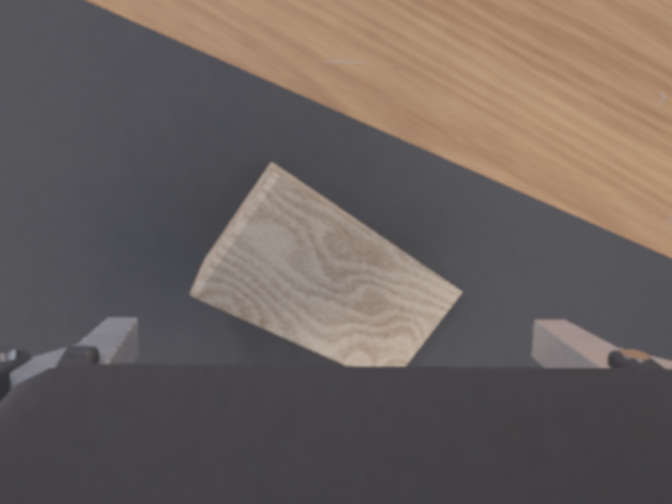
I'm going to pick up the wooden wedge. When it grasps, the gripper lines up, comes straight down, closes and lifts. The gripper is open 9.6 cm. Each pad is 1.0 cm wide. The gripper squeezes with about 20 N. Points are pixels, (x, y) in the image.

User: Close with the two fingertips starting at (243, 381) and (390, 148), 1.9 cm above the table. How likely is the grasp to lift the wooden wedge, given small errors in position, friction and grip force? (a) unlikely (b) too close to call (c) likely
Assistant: c
